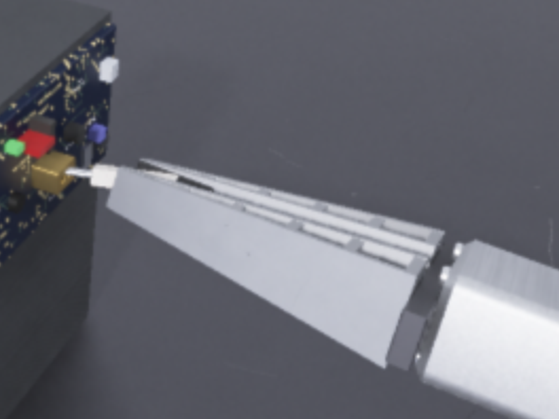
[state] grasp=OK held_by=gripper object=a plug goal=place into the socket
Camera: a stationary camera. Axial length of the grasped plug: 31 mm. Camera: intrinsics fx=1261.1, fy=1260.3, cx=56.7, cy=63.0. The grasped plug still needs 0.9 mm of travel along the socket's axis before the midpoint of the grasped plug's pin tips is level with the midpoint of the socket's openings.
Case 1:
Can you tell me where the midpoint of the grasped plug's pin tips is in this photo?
(67, 170)

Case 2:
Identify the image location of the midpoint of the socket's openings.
(66, 176)

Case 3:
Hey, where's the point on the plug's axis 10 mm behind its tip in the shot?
(102, 175)

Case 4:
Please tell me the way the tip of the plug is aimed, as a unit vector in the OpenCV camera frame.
[-0.98, -0.12, 0.13]

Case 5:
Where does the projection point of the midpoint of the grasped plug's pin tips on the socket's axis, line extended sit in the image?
(68, 177)

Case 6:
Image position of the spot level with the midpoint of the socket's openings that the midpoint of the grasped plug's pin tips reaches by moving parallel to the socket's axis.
(64, 170)

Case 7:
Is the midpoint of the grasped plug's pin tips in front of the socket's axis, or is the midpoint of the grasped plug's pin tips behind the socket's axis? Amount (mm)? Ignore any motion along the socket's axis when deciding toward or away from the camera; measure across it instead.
In front, 2 mm

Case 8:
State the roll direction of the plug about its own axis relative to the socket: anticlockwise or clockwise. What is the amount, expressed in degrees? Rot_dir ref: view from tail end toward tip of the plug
Can't tell exactly from this view: probably between 61° clockwise and 4° clockwise. I'd look again from closer, or from another side.

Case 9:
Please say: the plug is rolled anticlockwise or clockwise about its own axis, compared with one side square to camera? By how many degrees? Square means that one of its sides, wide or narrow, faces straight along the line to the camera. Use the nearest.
Hard to tell from this view: somewhere between 7° clockwise and 50° anticlockwise. I'd look again from closer, or from another side.

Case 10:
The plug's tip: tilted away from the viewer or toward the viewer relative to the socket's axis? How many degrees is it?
Hard to tell from this view: probably between 23° toward and 8° away. I'd look again from closer, or from another side.

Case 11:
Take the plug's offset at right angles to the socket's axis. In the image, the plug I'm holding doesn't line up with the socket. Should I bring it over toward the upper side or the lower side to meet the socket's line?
lower

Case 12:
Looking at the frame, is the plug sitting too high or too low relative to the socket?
Too high

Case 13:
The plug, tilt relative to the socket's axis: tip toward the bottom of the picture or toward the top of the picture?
Down

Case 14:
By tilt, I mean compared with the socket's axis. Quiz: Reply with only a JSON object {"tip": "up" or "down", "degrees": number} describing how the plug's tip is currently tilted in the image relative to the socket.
{"tip": "down", "degrees": 10}
